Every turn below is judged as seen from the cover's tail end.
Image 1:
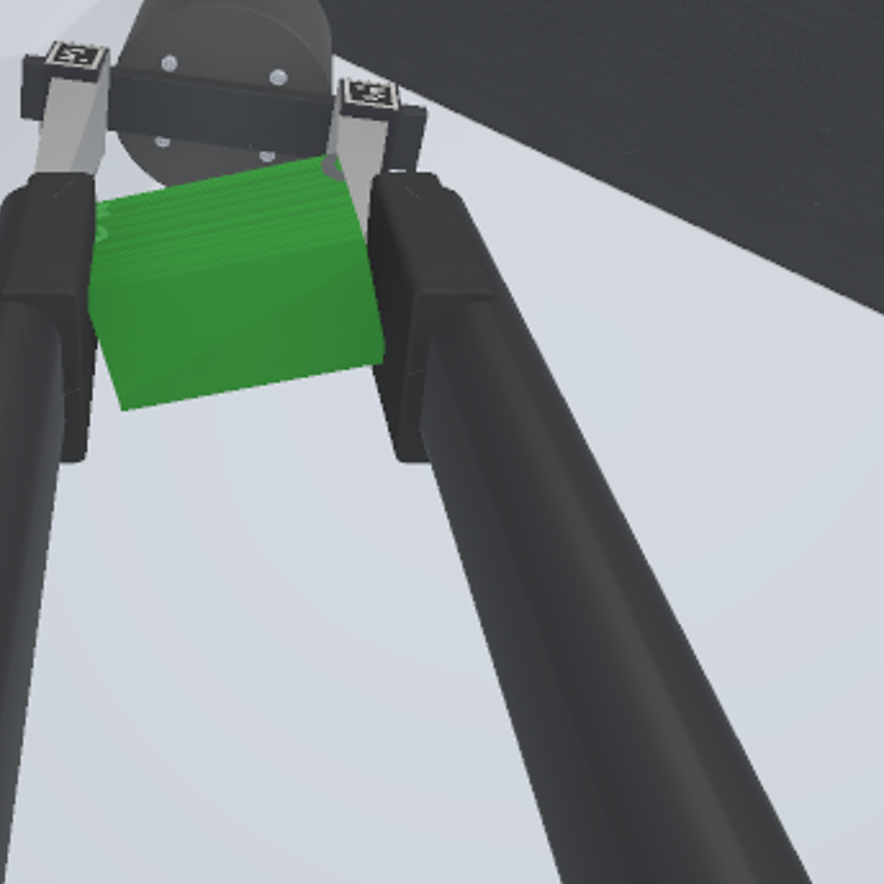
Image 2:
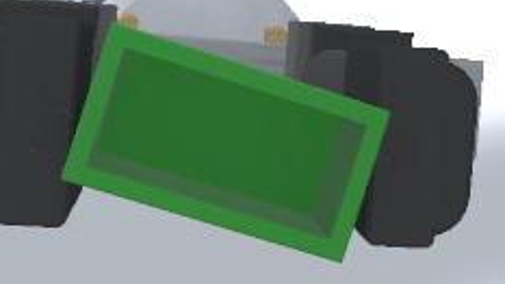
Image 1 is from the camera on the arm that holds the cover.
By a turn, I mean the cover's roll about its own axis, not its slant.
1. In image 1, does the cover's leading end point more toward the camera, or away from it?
Away

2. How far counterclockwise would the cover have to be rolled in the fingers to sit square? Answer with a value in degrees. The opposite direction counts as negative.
-13
